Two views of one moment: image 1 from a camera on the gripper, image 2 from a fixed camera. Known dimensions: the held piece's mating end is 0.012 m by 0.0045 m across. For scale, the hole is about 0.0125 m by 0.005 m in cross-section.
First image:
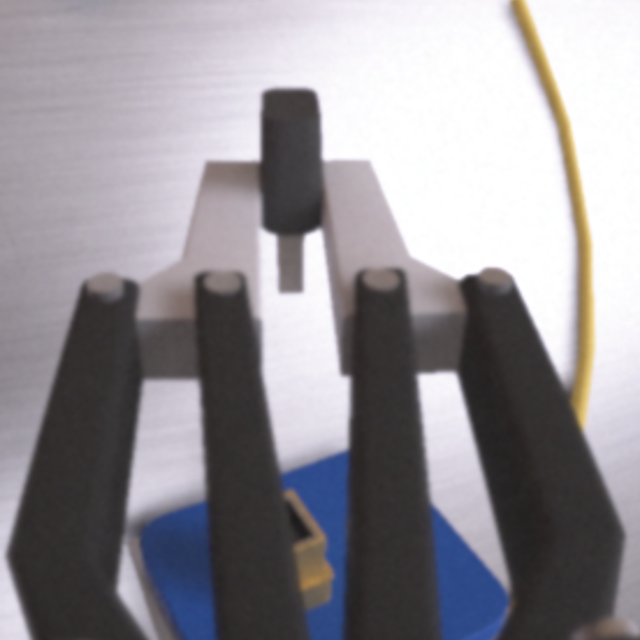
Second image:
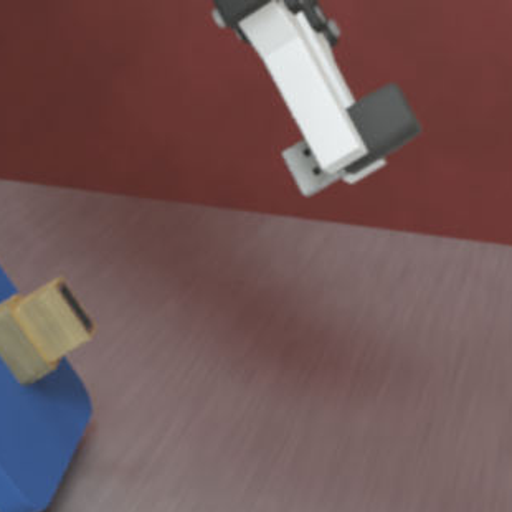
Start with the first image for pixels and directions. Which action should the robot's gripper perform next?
Roll the held piece 25° counterclockwise, as seen from its tail end. Move the held piece 1.0 mm right and 0.6 mm to the far side. Then guide it straight in.
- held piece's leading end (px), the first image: (289, 274)
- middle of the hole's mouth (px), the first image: (290, 520)
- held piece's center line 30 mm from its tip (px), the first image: (290, 115)
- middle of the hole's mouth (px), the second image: (76, 307)
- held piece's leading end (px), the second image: (294, 174)
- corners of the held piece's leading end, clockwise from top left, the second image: (281, 152), (286, 155), (308, 197), (303, 195)
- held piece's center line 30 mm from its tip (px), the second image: (400, 111)
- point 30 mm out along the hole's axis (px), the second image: (171, 250)
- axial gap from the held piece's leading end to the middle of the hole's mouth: 66.9 mm
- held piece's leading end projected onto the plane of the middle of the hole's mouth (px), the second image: (76, 305)
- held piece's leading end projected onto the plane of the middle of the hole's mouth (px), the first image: (286, 522)
